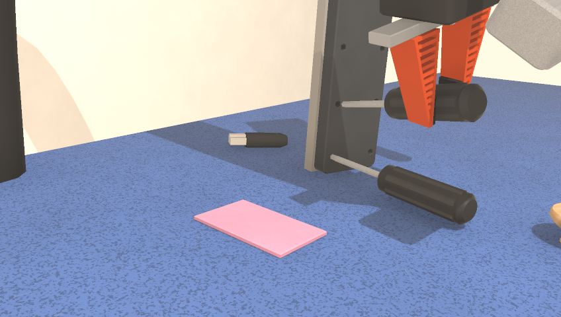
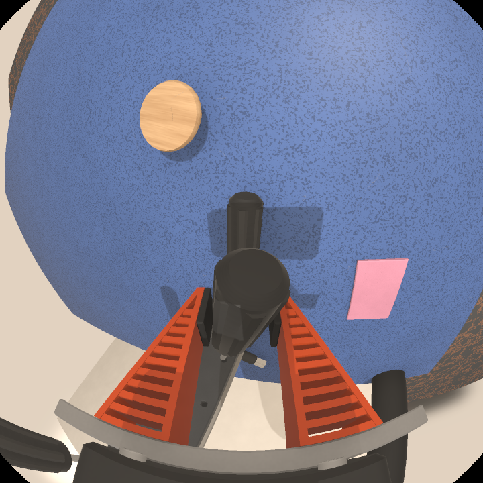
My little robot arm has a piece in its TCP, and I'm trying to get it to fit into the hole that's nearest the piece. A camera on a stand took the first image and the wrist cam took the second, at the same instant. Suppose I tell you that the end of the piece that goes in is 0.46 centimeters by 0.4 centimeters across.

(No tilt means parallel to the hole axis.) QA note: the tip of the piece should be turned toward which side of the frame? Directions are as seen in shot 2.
Right

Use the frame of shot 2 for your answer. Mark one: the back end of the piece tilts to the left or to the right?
right

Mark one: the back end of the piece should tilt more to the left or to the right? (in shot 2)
left

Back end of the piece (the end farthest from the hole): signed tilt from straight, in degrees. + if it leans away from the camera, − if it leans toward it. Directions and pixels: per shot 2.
-14°

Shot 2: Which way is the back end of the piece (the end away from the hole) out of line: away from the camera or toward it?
Toward it

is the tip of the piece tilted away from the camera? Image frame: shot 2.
yes
